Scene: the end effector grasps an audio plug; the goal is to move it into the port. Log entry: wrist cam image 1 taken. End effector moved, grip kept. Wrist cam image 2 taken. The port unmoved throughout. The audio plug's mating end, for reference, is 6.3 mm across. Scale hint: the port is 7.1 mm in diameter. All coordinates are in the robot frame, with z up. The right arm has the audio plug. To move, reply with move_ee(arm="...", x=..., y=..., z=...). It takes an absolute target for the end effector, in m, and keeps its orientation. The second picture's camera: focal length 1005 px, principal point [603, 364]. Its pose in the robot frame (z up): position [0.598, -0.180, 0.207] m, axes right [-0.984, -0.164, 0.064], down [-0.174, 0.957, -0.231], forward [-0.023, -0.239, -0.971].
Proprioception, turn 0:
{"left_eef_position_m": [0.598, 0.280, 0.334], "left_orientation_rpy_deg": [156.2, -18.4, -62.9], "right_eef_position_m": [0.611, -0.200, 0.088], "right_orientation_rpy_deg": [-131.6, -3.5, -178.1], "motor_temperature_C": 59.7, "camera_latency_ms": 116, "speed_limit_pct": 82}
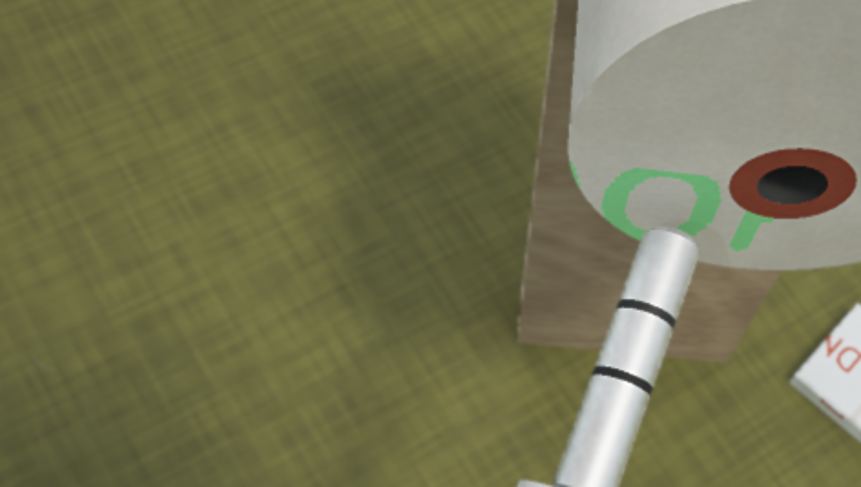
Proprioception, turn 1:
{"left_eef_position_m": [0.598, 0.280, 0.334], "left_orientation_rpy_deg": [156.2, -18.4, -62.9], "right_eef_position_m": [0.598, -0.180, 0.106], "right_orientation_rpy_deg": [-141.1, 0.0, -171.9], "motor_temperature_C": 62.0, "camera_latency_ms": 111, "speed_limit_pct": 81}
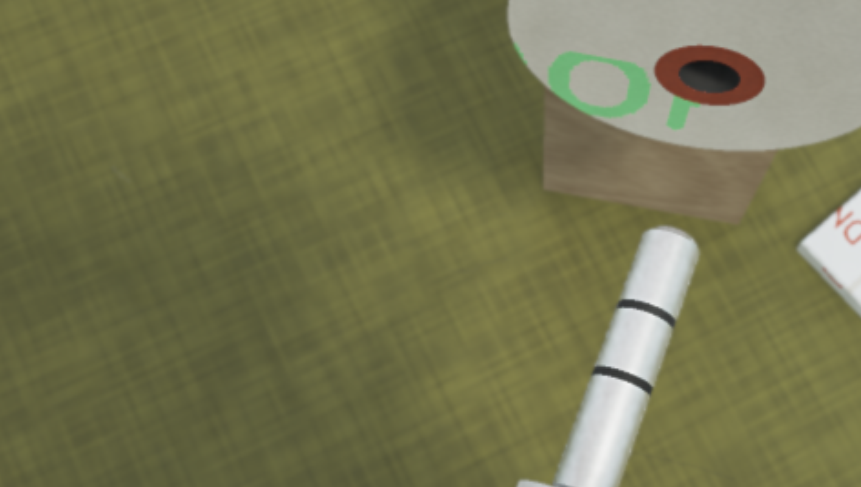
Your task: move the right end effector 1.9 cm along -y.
move_ee(arm="right", x=0.598, y=-0.199, z=0.106)
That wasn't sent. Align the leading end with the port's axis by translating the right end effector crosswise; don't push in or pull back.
move_ee(arm="right", x=0.597, y=-0.180, z=0.103)
